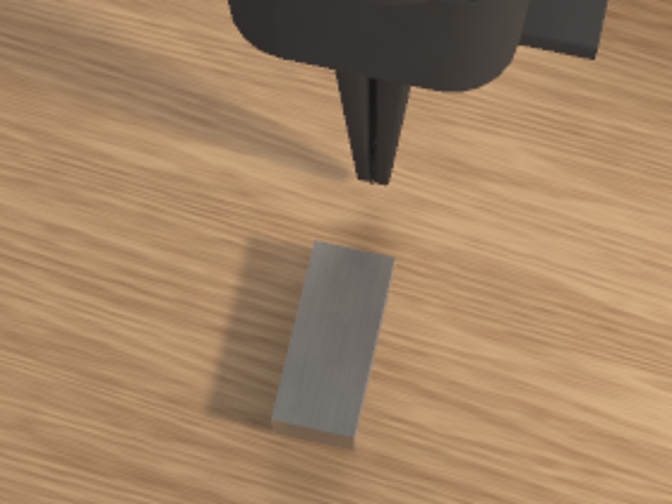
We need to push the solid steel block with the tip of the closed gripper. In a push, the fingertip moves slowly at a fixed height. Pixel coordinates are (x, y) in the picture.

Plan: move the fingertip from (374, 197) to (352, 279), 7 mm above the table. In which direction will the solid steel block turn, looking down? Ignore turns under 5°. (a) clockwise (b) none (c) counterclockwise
b

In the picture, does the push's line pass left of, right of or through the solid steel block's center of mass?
Through it

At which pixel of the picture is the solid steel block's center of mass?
(334, 345)

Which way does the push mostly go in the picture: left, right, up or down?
down
